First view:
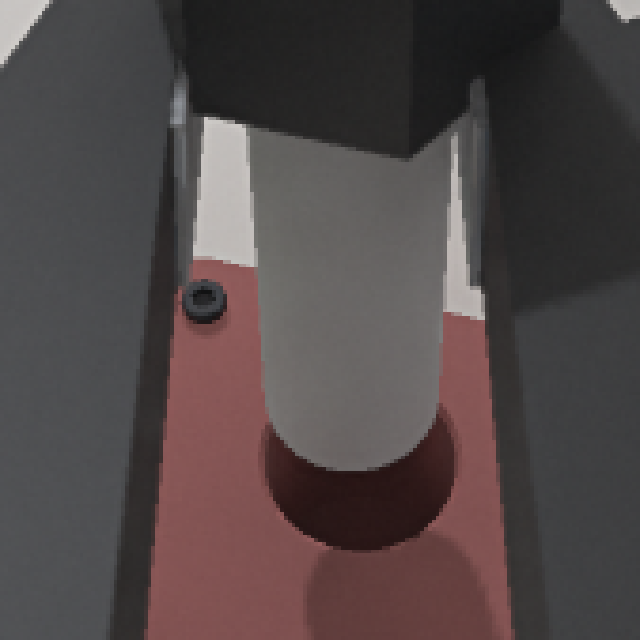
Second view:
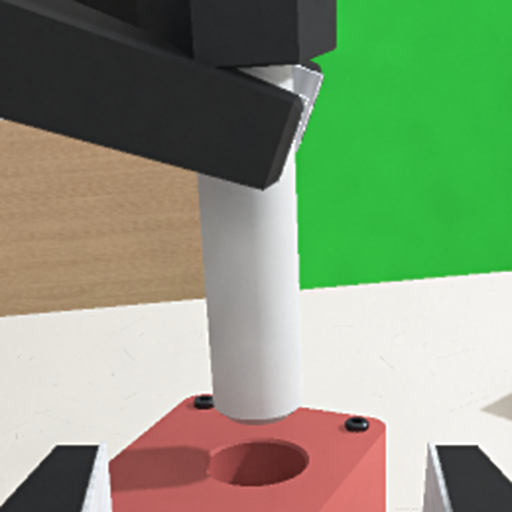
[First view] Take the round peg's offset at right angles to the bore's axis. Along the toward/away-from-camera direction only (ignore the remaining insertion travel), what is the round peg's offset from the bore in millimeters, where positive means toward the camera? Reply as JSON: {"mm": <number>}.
{"mm": -1}

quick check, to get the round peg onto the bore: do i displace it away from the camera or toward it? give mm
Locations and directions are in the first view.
toward the camera, 1 mm

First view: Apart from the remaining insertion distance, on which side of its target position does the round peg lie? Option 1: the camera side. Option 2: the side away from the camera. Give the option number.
2

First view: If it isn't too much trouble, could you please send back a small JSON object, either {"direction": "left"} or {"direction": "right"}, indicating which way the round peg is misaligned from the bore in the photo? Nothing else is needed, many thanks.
{"direction": "left"}
